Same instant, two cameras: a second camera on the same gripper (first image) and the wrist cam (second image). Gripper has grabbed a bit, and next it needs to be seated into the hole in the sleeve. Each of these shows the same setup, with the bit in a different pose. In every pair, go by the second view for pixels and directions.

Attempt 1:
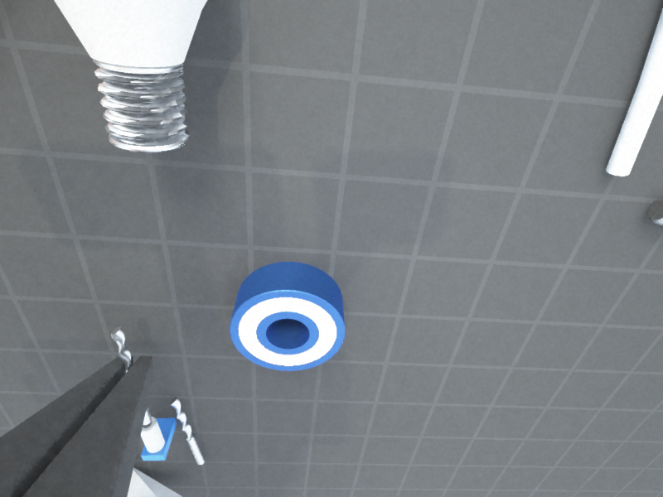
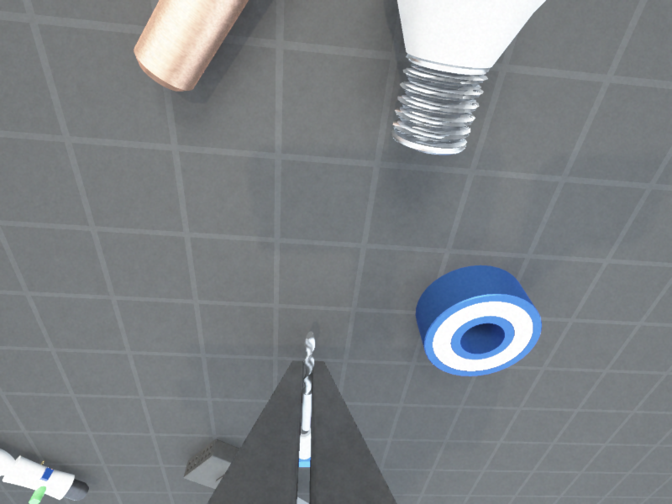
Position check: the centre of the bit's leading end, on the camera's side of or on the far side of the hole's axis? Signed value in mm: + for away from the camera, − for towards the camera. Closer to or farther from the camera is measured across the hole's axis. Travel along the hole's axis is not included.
-1
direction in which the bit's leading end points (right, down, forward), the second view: [-0.07, 0.83, 0.55]
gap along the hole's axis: 3 mm

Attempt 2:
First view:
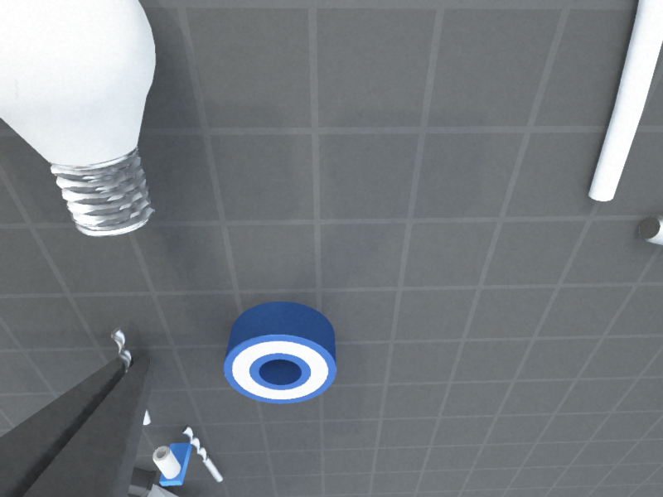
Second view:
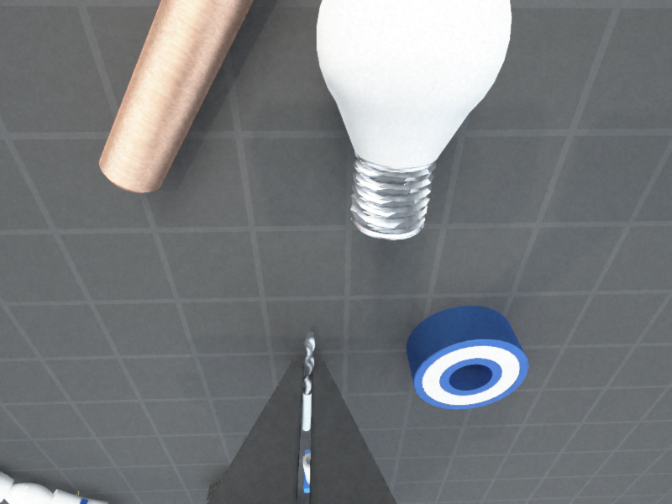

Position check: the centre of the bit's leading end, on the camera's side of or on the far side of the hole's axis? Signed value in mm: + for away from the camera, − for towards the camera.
3
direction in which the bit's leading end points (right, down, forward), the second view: [-0.07, 0.83, 0.55]
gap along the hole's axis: 21 mm

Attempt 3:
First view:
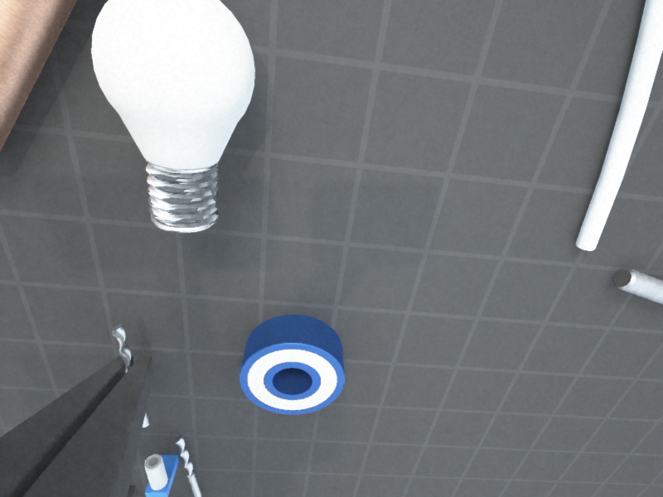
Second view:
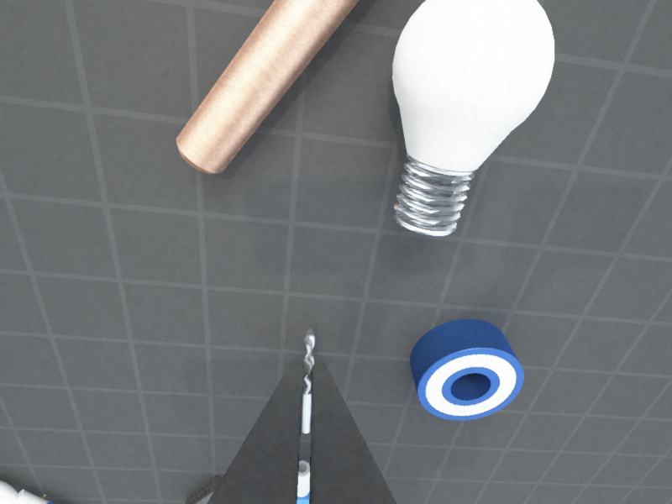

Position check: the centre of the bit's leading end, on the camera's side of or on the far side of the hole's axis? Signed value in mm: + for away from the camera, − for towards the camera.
1
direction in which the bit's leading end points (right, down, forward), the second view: [-0.06, 0.86, 0.51]
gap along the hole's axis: 24 mm

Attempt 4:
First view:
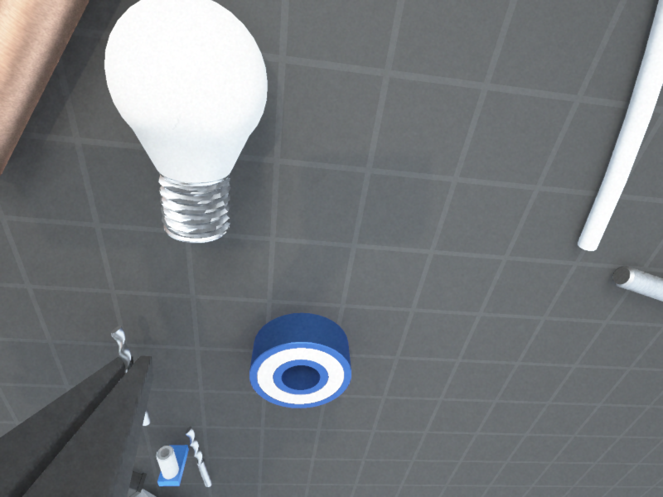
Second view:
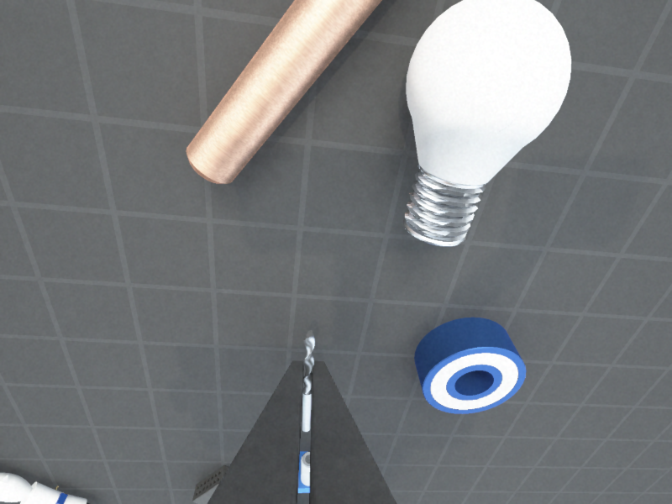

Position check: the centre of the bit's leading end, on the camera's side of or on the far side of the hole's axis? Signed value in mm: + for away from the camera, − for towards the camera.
-2
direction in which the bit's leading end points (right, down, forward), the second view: [-0.07, 0.84, 0.54]
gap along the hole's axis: 26 mm

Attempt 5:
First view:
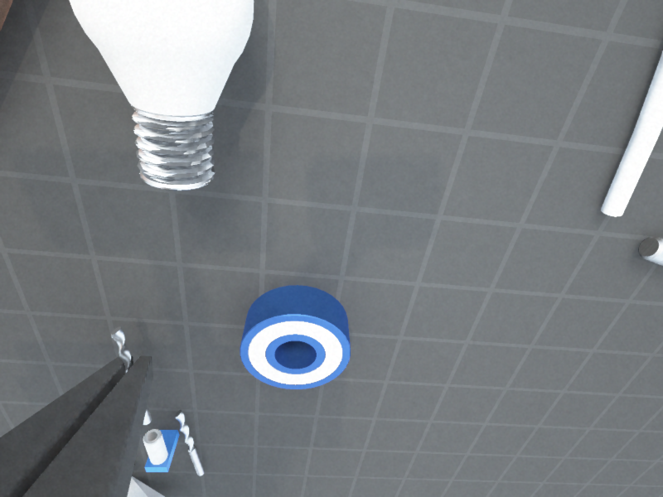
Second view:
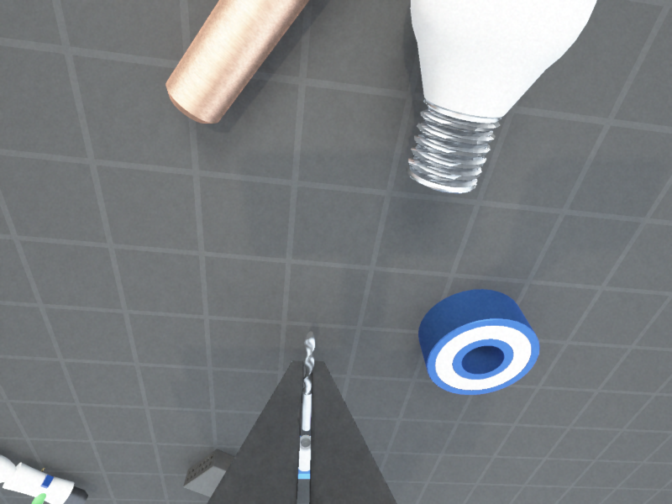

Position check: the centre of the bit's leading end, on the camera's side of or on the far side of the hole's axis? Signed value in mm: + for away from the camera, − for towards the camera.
0
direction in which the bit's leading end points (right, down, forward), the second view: [-0.07, 0.83, 0.55]
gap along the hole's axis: 11 mm

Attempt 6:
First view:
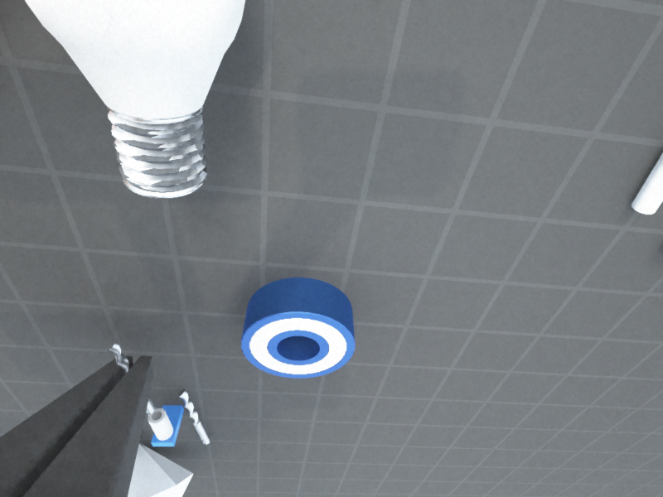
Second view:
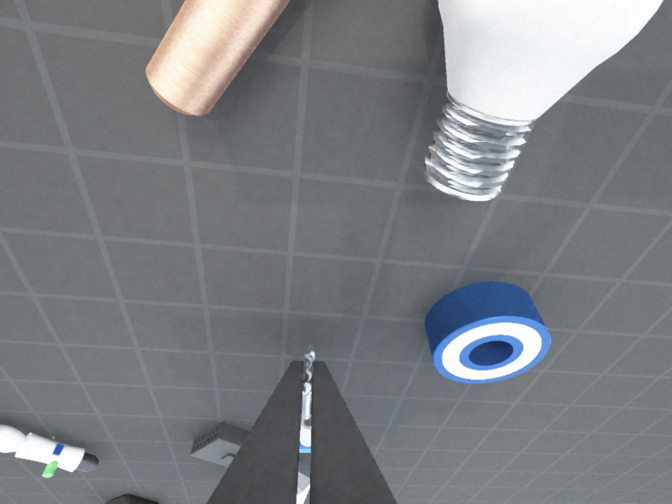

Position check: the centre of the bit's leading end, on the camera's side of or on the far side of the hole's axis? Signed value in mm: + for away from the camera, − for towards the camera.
0
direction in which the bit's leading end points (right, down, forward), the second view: [-0.08, 0.70, 0.71]
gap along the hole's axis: 5 mm
